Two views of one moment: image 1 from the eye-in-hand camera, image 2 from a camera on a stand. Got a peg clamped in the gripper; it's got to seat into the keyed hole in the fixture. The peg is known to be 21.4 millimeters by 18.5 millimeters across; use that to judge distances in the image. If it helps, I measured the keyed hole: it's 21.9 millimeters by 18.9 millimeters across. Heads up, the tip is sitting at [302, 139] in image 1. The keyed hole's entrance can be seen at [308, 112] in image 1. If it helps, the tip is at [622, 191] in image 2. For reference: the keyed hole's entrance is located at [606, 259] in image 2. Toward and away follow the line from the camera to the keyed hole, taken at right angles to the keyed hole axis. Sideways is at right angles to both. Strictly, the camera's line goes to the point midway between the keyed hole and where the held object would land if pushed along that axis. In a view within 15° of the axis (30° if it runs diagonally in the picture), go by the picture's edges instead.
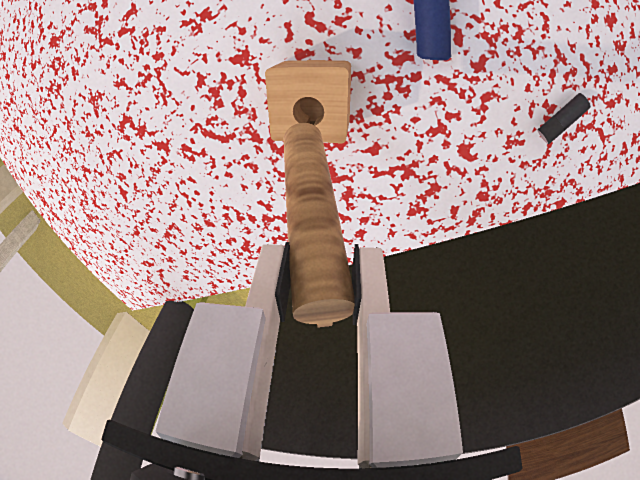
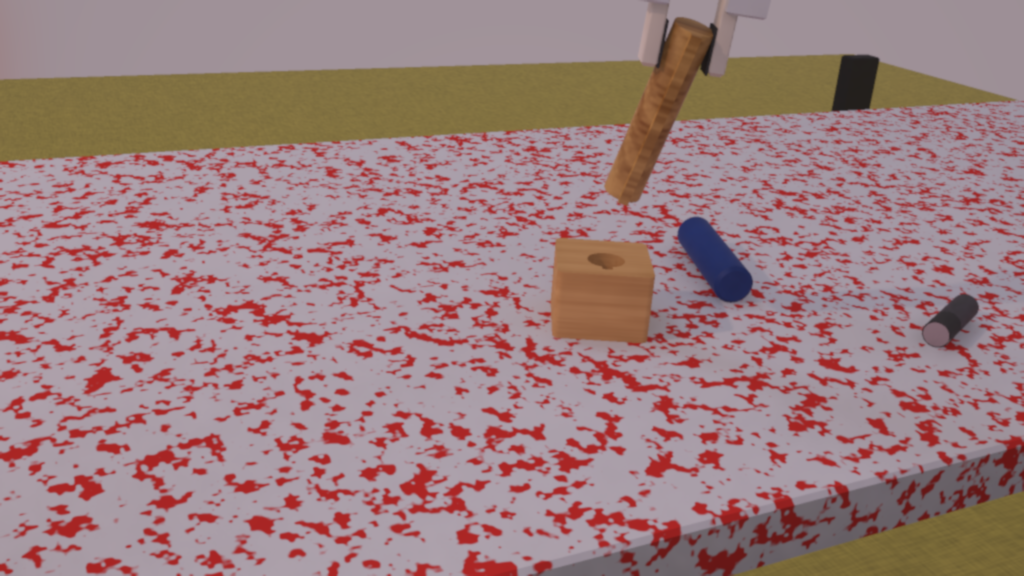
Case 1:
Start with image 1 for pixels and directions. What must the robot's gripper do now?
Tilt the peg's rear end 18° to the left and 3° nearer to the camera, pivoting on its tip. Shift the peg 4.8 mm to the left. Then guide it straight in.
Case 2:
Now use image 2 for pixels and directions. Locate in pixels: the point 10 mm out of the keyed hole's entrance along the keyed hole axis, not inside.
[608, 241]
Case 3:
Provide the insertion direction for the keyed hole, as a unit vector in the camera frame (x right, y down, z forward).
[-0.06, 0.92, 0.40]
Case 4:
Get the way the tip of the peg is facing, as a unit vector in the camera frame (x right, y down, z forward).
[-0.30, 0.77, 0.56]
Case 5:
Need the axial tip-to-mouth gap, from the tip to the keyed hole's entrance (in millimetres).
36.9
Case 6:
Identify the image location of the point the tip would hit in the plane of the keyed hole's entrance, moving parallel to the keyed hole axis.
[614, 262]
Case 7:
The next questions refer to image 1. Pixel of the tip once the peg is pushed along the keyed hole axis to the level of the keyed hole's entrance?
[314, 116]
